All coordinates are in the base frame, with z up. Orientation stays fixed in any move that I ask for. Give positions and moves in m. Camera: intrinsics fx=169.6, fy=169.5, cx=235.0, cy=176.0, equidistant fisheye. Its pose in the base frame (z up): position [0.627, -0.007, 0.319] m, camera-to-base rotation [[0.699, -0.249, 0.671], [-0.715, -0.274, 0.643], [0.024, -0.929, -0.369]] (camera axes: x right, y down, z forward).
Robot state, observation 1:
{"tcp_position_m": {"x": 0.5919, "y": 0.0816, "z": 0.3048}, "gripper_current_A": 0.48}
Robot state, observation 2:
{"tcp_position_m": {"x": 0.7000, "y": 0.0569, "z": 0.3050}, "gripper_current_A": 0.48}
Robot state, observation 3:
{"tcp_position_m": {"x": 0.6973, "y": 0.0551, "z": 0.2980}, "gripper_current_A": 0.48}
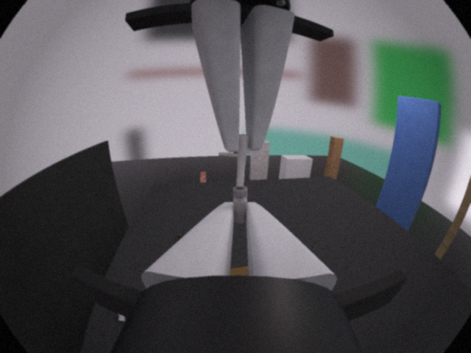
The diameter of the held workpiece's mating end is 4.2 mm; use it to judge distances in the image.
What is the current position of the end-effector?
{"x": 0.6973, "y": 0.0551, "z": 0.2980}

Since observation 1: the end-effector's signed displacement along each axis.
{"x": 0.1054, "y": -0.0265, "z": -0.0068}

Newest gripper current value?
0.48 A
